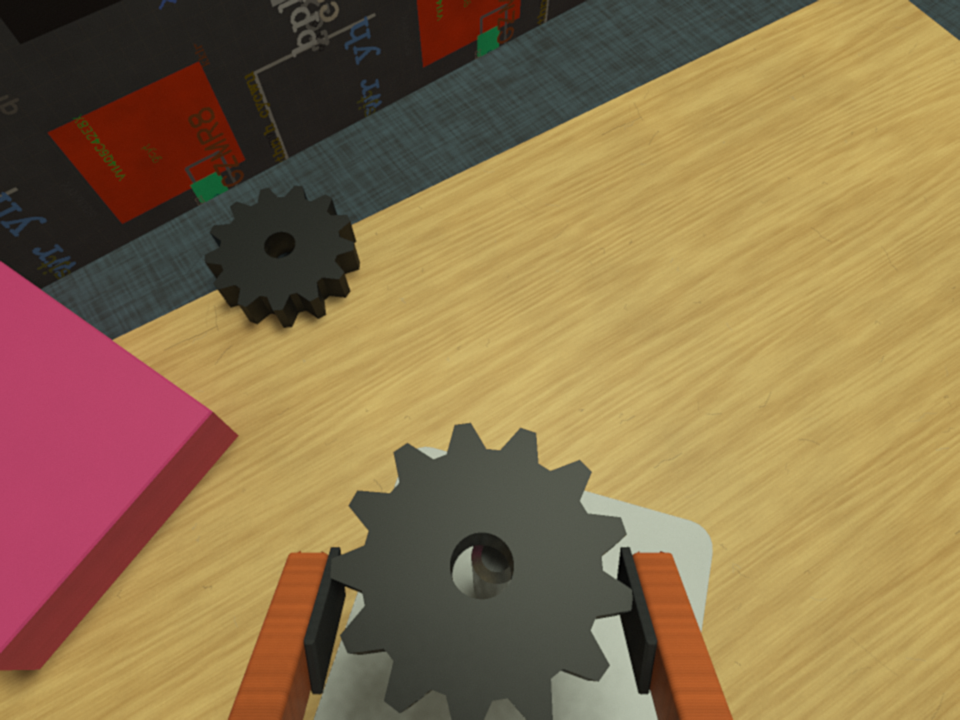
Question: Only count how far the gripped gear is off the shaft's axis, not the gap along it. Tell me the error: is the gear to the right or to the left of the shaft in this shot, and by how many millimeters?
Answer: To the left, 3.0 millimeters
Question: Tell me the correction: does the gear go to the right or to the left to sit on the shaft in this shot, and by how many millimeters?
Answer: To the right, 3.0 millimeters
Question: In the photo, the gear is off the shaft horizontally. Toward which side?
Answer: The left side
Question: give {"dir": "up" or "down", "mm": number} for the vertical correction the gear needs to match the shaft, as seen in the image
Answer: {"dir": "up", "mm": 4.4}
